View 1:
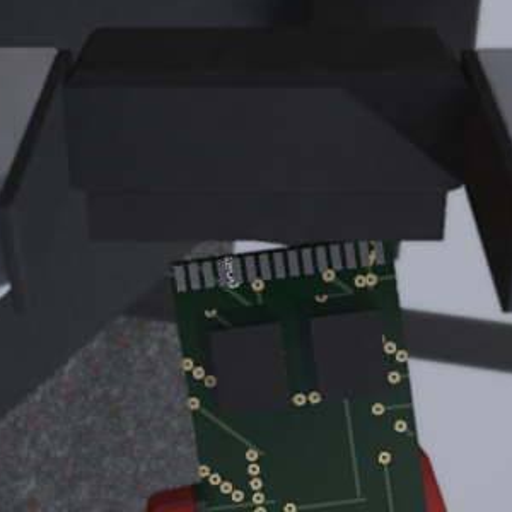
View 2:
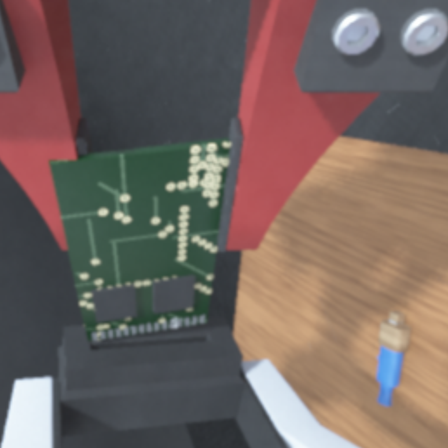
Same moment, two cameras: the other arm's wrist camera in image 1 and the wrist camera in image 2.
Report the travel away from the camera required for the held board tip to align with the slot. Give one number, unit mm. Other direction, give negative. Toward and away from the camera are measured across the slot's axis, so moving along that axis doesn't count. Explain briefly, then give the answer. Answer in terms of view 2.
View 2: leading end at (147, 329), slot at (151, 341)
View 1: leading end at (279, 248), slot at (266, 210)
Let g be the gap along the axis, d the offset away from view 2's camera, and s the offset to the right in view 2
s ≈ -1.4 mm
In view 2 it looks 2.8 mm out along the axis: 0.75 g + 0.66 d = 2.8
In view 1 it looks 5.3 mm out along the axis: 0.88 g - 0.47 d + 0.12 s = 5.3
Solving: g = 5.3 mm, d = -1.8 mm
Answer: 1.8
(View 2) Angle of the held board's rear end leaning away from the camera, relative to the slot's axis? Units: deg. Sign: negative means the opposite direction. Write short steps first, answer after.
If it were straight, the held board would be seen about 50° from end-on
It's seen about 31° from end-on
Its rear end leans 50 - 31 = 19° nearer to the camera, so its leading end points further from the camera
Answer: -19
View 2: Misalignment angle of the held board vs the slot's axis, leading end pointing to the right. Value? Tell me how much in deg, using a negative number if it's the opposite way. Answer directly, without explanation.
4
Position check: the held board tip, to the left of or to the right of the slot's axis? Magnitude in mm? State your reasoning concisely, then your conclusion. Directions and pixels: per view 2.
Leading end at (147, 329), slot at (151, 341)
Gap along the axis ≈ 5.3 mm
Pushed straight in, it lands at (146, 345)
Its miss has a component of 5.2 px to the left
Scale that way ≈ 3.71 px/mm
Offset = 5.2 / 3.71 = 1.4 mm
Answer: Left, 1.4 mm
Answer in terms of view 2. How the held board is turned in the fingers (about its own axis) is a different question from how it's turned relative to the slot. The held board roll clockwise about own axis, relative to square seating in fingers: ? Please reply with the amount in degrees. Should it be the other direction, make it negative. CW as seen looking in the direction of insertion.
-10
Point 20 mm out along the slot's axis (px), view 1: (266, 329)
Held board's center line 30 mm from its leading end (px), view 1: (308, 453)
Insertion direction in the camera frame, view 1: [0.00, -0.92, -0.39]
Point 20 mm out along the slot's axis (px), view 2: (157, 279)
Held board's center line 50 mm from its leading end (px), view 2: (142, 188)
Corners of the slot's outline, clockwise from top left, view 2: (92, 342), (207, 334), (209, 339), (92, 348)
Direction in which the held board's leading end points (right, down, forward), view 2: [0.00, 0.65, 0.76]
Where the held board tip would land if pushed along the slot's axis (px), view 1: (279, 215)
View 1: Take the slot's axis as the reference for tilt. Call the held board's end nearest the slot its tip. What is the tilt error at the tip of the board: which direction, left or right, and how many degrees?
Left, 8°
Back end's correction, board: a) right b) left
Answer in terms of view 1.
b
